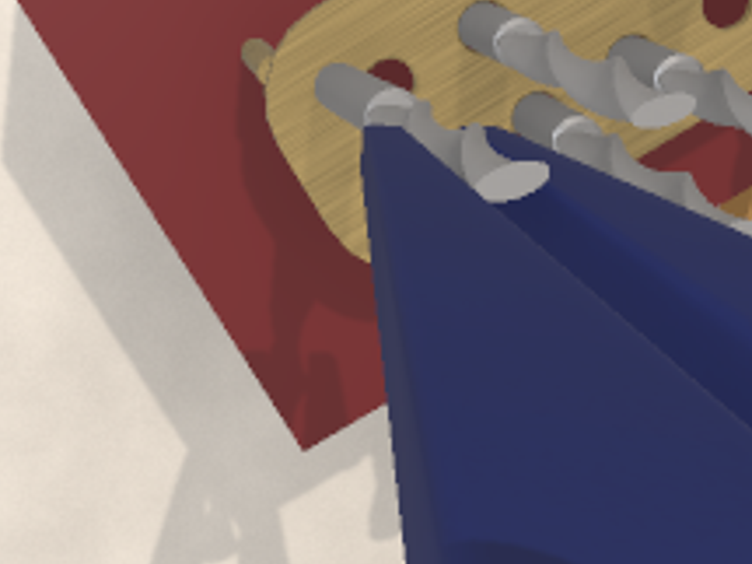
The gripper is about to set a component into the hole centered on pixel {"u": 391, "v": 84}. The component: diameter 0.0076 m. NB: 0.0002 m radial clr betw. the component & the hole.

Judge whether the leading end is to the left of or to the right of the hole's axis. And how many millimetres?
8 mm left
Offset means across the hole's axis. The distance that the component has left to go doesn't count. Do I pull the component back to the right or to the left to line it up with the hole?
right
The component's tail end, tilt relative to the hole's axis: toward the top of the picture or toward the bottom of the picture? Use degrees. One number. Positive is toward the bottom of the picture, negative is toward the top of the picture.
-5.2
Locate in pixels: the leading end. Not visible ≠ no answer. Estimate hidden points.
[337, 86]
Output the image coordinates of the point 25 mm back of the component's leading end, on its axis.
[379, 109]
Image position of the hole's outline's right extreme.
[416, 84]
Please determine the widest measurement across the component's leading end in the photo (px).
39
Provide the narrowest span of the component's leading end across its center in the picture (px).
39
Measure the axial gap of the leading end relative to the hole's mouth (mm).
0
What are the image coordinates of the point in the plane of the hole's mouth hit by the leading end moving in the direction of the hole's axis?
[336, 85]
